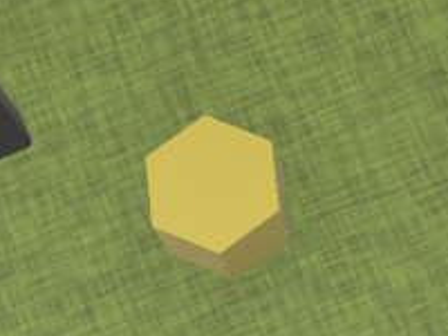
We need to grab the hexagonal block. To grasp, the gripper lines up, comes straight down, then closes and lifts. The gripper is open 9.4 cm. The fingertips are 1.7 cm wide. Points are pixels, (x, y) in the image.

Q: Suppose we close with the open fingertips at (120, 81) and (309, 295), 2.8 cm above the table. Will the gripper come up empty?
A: No.
